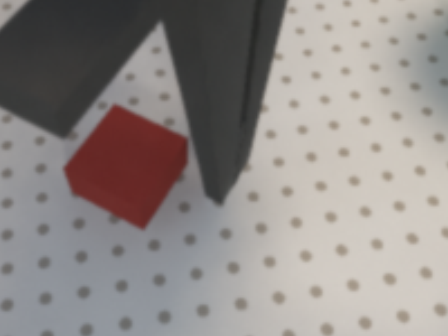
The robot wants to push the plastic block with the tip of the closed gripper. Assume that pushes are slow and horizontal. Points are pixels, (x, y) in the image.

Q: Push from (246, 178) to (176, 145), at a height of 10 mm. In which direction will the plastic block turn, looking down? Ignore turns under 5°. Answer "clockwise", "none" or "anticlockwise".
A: anticlockwise
